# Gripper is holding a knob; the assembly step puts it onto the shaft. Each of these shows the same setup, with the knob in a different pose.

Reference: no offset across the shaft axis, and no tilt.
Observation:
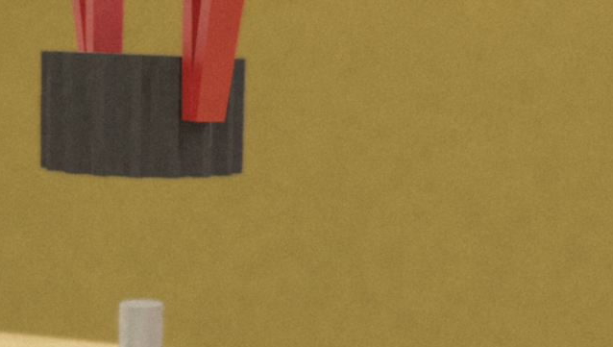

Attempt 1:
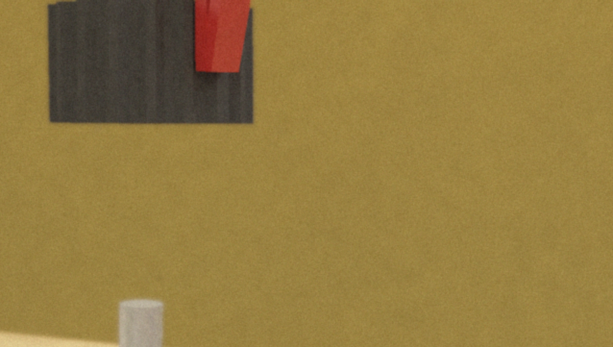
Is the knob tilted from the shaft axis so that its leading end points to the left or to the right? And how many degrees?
1.4° right
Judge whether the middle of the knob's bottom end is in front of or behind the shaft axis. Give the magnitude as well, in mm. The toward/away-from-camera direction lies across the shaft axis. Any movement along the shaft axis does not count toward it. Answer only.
1.4 mm in front
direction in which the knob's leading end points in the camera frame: [0.00, 1.00, 0.07]

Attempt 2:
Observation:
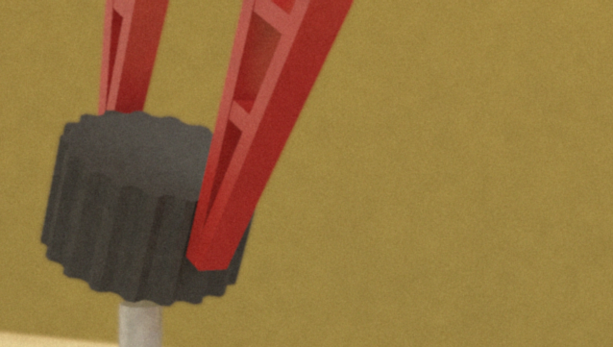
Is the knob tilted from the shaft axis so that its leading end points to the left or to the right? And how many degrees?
10.4° left
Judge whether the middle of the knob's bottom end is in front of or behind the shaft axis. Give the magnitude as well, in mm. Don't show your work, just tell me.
0.0 mm
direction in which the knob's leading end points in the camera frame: [-0.27, 0.87, 0.40]

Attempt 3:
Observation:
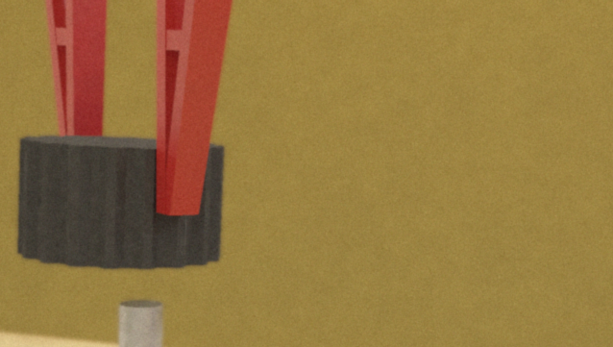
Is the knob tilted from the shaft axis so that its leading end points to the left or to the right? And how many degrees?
0.9° left
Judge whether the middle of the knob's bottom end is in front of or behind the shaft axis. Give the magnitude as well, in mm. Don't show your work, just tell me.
0.7 mm in front
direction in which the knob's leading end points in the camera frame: [-0.05, 0.99, 0.11]

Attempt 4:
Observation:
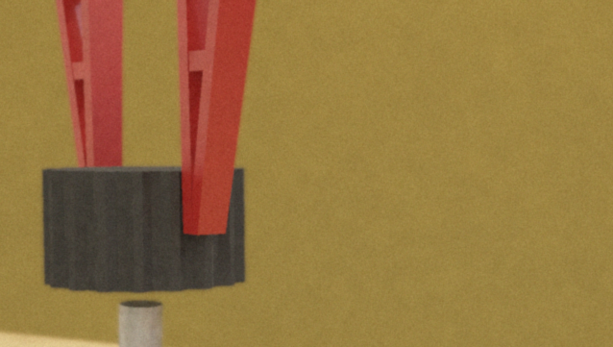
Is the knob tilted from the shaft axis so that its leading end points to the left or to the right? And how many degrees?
1.7° right
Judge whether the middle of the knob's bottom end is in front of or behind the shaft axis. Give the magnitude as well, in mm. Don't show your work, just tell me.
1.1 mm in front
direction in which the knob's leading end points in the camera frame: [0.00, 1.00, 0.07]
